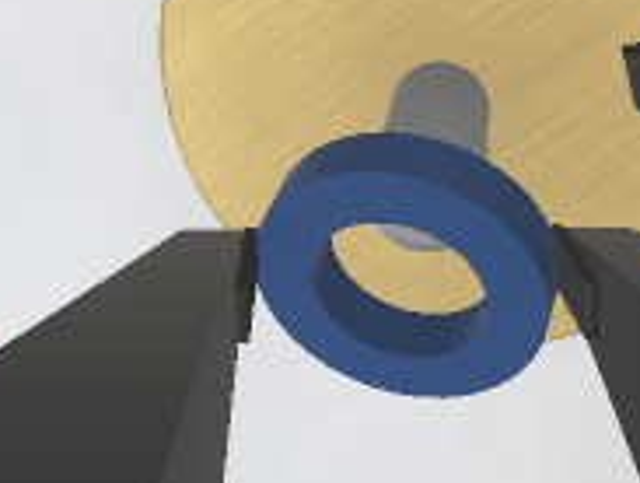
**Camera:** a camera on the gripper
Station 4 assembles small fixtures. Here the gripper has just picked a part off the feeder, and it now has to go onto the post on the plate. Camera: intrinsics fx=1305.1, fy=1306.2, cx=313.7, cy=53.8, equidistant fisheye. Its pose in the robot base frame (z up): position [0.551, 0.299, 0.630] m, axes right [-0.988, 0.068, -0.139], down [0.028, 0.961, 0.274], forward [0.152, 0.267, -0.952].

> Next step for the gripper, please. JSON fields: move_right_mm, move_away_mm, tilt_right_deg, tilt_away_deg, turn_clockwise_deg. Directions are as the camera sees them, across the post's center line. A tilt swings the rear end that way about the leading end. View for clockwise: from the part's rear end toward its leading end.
{"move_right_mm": 0.3, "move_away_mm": 2.8, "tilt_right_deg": 9, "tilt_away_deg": -19, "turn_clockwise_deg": 0}
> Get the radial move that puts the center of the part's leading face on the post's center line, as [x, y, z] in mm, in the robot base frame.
[0.2, 2.8, 0.0]
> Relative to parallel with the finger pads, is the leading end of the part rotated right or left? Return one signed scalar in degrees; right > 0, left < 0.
18
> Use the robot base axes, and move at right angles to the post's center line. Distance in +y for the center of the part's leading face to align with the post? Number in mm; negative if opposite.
2.8
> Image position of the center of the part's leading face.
(414, 249)
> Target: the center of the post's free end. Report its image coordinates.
(425, 206)
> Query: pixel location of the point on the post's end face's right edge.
(465, 212)
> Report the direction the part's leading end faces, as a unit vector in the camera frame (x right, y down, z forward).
[0.31, -0.54, 0.78]
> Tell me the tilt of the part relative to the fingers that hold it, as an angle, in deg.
31
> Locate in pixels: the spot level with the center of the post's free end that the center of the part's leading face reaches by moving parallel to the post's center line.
(426, 180)
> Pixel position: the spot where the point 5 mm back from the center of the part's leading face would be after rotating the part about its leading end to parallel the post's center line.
(410, 273)
